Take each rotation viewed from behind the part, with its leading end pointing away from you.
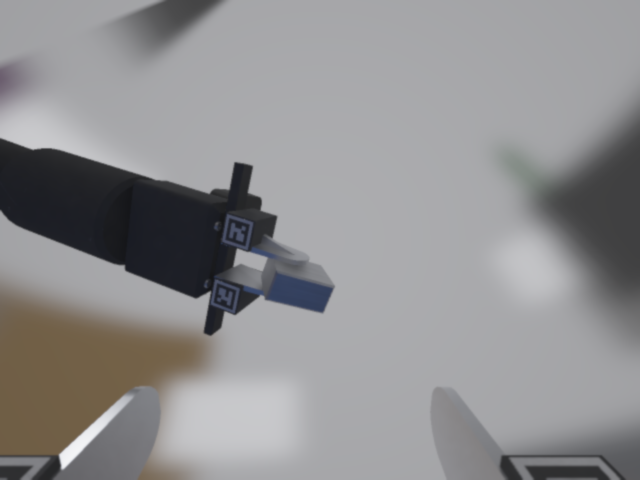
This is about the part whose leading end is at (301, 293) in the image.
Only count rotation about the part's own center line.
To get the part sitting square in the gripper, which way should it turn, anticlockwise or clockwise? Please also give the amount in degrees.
Clockwise, 7°
